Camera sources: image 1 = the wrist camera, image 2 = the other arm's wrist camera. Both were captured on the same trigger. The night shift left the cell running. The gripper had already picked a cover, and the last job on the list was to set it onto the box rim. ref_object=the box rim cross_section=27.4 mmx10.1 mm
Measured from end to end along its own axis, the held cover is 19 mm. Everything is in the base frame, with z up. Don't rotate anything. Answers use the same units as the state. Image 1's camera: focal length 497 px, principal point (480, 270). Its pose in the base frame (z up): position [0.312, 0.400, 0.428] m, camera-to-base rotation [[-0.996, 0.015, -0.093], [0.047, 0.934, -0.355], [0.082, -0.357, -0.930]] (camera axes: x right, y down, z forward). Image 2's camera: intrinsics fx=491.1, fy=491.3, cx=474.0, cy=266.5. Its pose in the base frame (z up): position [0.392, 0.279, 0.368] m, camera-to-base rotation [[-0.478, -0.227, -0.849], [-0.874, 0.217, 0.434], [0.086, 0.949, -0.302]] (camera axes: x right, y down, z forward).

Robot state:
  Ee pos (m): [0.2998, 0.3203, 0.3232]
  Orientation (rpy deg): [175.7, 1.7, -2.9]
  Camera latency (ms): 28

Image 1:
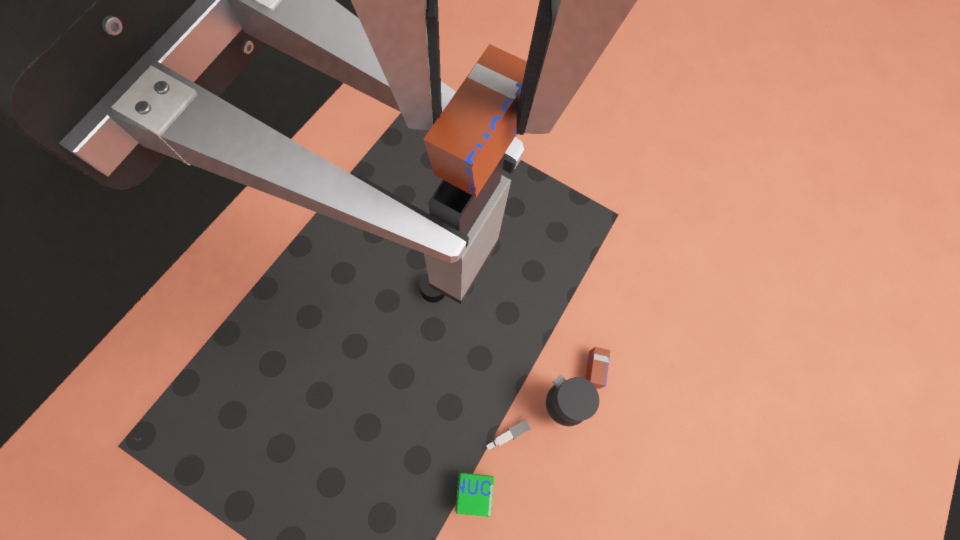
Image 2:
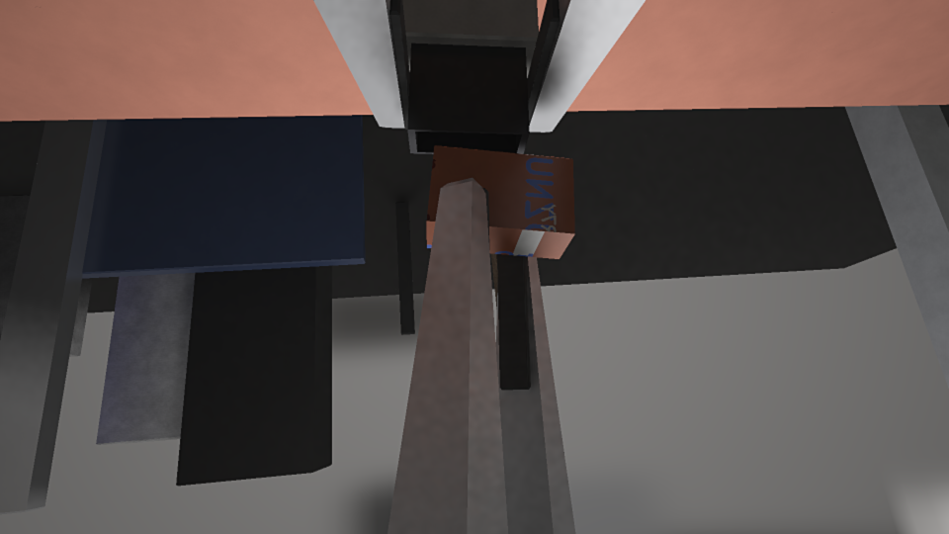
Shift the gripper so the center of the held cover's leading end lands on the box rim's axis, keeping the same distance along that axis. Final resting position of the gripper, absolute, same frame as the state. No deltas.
[0.3043, 0.3263, 0.3226]
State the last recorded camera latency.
28 ms
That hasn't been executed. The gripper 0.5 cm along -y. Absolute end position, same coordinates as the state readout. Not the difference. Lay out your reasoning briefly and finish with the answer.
Now at [0.2998, 0.3203, 0.3232]
Move by [0.0000, -0.0050, 0.0000]
x: 0.2998 + 0.0000 = 0.2998
y: 0.3203 - 0.0050 = 0.3153
z: 0.3232 + 0.0000 = 0.3232
Answer: [0.2998, 0.3153, 0.3232]
